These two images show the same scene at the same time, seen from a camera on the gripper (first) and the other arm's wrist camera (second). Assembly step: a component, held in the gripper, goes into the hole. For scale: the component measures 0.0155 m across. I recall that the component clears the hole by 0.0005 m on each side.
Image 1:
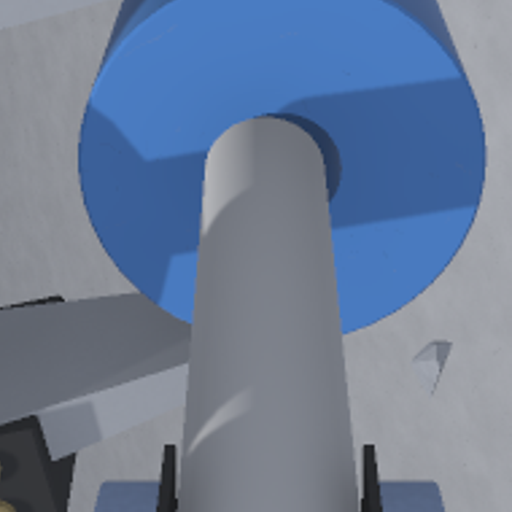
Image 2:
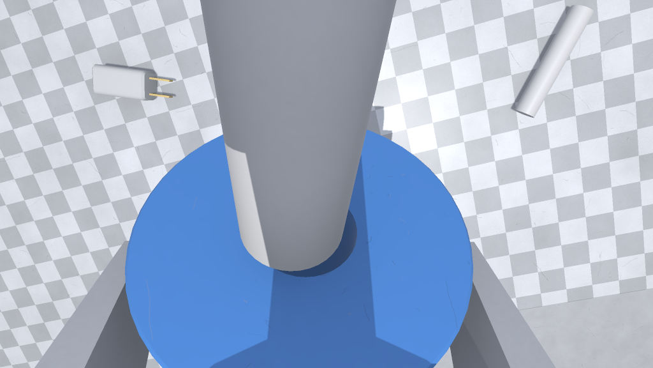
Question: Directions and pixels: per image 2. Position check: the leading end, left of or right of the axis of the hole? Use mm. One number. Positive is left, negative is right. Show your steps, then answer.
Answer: Leading end at (292, 223), hole at (306, 229)
Gap along the axis ≈ 3.9 mm
Pushed straight in, it lands at (292, 237)
Its miss has a component of 13.5 px left
Scale that way ≈ 6.26 px/mm
Offset = 13.5 / 6.26 = 2.2 mm
Answer: 2.2

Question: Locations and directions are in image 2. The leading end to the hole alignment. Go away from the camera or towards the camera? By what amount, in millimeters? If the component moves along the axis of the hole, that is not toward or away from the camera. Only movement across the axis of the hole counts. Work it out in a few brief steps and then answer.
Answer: Image 2: leading end at (292, 223), hole at (306, 229)
Image 1: leading end at (264, 171), hole at (279, 170)
Let g be the gap along the axis, d the offset away from image 2's camera, and s the offset to the right in image 2
s ≈ -2.1 mm
In image 2 it looks 0.8 mm out along the axis: 0.54 g + 0.84 d + 0.03 s = 0.8
In image 1 it looks -1.9 mm across the axis (right is positive): 0.98 d + 0.21 s = -1.9
Solving: g = 3.9 mm, d = -1.5 mm
Answer: Away, 1.5 mm

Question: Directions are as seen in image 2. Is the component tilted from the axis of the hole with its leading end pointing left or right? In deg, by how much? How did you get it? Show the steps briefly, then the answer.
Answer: Leading end at (292, 223)
30 mm back along its center line: (298, 34)
If it were straight, that would be at (285, 34)
The difference has a component of 12.7 px right
At about 11.43 px/mm, that's 12.7 / 11.43 = 1.1 mm
Its tail end leans asin(1.1 / 30) = 2° that way, so its leading end points left
Answer: Left, 2°
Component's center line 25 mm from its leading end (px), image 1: (266, 281)
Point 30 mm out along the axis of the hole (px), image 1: (281, 293)
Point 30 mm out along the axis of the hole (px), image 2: (308, 64)
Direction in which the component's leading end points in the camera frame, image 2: [-0.09, 0.62, 0.78]
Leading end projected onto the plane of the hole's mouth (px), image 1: (264, 158)

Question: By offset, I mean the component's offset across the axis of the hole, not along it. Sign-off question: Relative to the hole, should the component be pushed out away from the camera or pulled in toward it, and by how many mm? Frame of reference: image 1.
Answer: Out away from the camera, 1.8 mm

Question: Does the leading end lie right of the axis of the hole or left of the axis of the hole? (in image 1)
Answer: Left

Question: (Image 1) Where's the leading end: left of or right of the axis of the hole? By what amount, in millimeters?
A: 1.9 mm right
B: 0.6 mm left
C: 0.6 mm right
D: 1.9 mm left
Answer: D
